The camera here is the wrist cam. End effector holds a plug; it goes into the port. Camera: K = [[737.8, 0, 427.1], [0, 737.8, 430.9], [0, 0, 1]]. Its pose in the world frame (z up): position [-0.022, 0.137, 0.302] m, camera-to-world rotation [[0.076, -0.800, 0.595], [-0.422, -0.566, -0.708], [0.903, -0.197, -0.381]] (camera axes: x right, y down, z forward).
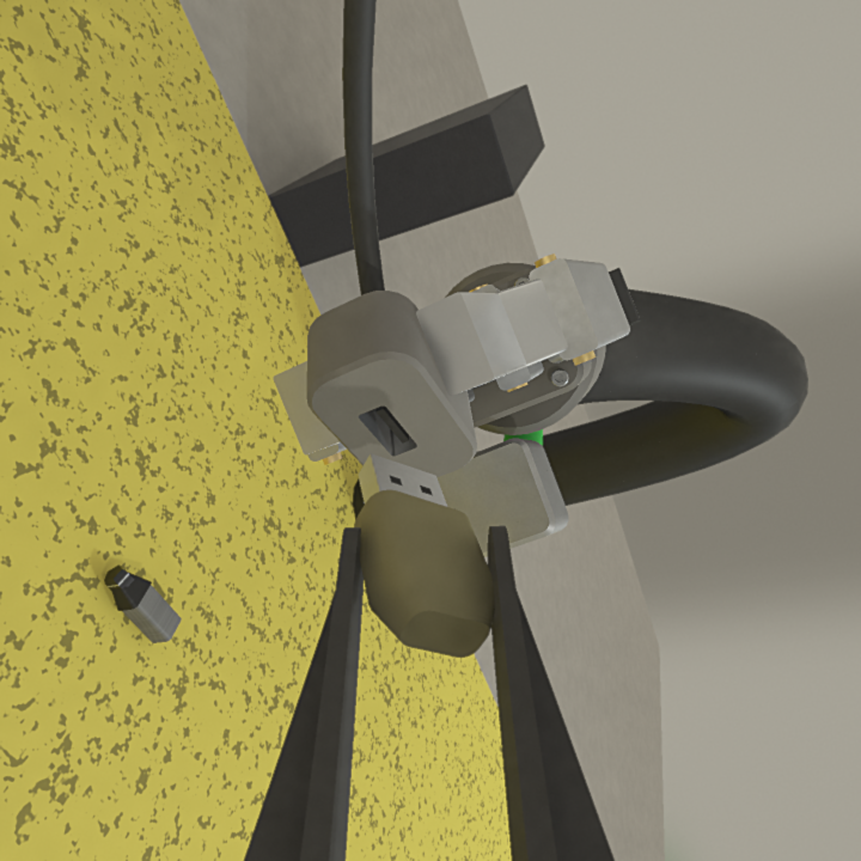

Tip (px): [397, 474]
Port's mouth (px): [388, 431]
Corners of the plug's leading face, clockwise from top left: [370, 452], [436, 474], [423, 496], [357, 474]
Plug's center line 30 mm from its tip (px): [439, 615]
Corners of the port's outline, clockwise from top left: [356, 416], [384, 404], [418, 446], [392, 457]
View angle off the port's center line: 49 deg
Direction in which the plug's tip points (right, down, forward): [-0.21, -0.53, 0.82]
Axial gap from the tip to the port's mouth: 12.0 mm
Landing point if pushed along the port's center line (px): [392, 418]
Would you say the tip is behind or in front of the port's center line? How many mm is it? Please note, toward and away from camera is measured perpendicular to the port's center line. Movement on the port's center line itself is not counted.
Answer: In front, 3.2 mm
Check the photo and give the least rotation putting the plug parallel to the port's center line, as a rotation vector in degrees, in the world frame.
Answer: [2, -13, 11]
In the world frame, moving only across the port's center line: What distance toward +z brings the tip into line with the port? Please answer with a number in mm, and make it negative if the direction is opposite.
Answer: -2.1
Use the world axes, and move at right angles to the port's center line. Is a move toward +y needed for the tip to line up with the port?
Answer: No
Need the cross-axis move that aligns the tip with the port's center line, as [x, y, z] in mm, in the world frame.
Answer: [-0.4, -2.6, -2.1]
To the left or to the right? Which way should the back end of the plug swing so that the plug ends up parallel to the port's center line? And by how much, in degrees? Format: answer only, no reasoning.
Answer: Left, 7 deg
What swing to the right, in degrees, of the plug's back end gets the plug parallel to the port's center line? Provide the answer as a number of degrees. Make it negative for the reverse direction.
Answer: -7
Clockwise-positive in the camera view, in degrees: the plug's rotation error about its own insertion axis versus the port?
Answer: -32°
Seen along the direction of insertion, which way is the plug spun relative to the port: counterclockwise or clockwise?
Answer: It's spun counterclockwise.
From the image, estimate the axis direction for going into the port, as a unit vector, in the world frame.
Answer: [0.98, 0.00, -0.19]
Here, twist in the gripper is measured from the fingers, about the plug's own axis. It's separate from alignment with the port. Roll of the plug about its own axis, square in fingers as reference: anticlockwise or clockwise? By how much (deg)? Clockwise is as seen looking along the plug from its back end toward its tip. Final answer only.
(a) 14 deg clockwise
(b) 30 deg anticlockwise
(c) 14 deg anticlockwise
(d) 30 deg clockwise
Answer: d
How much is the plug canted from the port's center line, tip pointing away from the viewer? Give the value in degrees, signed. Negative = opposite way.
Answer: 15
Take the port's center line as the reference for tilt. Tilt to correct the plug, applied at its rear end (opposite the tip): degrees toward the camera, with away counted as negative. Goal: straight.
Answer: -15°
